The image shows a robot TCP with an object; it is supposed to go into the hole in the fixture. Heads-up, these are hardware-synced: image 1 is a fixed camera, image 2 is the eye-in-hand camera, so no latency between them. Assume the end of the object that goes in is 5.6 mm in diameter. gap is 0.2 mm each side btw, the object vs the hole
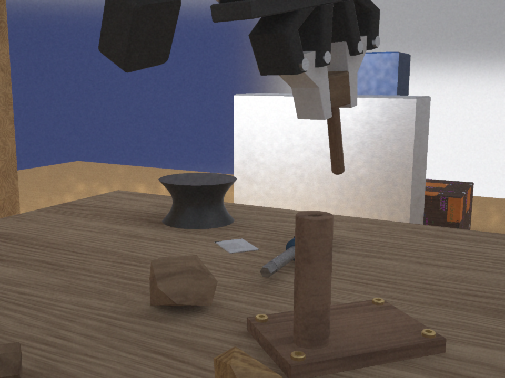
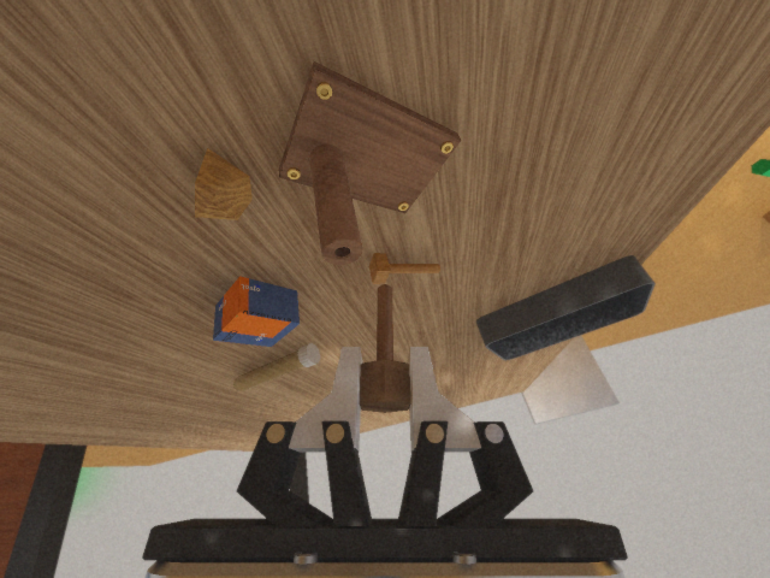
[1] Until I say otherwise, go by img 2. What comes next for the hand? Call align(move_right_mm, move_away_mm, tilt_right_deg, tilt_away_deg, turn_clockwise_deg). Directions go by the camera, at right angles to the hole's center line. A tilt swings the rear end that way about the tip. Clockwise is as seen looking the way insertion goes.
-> align(-13.0, -3.8, 12, 1, 0)
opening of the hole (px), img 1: (314, 214)
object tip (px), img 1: (338, 173)
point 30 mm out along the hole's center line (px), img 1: (316, 143)
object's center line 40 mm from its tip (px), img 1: (330, 80)
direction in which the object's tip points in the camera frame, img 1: [0.13, 0.94, 0.32]
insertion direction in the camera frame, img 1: [-0.01, 0.98, 0.18]
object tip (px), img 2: (384, 286)
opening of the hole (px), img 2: (342, 253)
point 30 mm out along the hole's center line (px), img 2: (354, 322)
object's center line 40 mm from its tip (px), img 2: (384, 398)
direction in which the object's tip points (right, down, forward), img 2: [0.00, -0.85, 0.52]
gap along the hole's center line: 16.4 mm
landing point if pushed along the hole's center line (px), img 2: (376, 252)
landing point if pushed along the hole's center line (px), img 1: (337, 210)
